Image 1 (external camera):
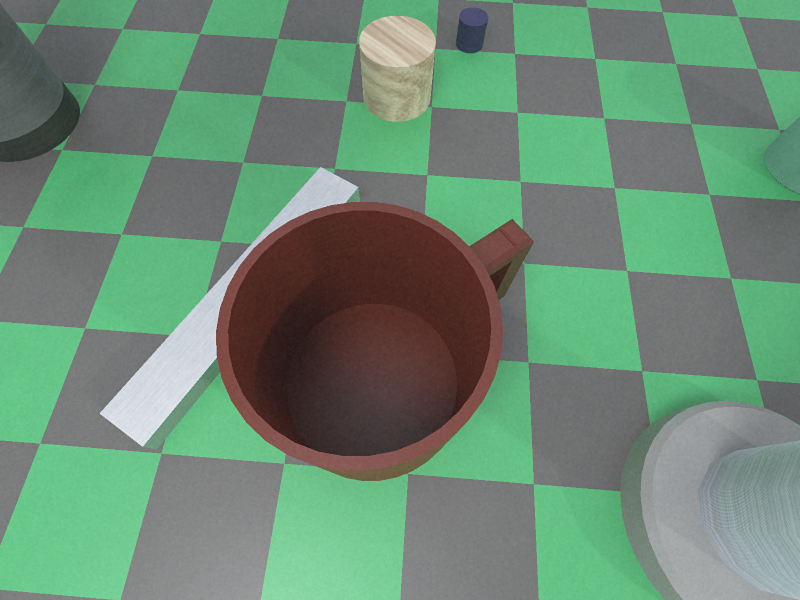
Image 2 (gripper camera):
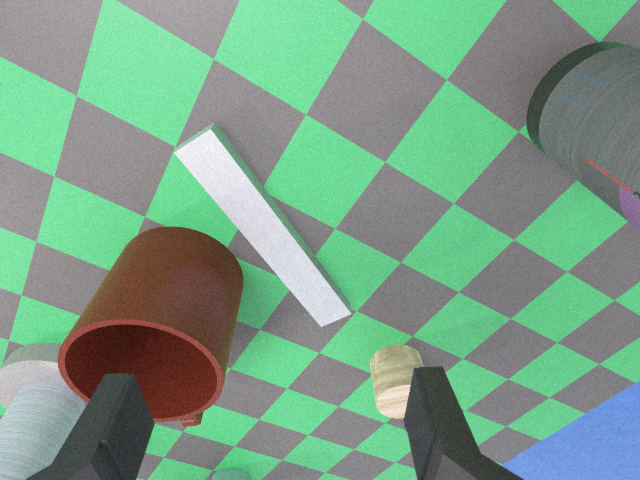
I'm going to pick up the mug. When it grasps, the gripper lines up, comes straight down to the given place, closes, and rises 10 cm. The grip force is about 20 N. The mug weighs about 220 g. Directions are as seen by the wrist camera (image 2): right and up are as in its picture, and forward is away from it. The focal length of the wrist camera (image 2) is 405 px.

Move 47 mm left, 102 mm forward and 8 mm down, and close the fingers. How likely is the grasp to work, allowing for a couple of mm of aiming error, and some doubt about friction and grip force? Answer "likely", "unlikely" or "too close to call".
likely
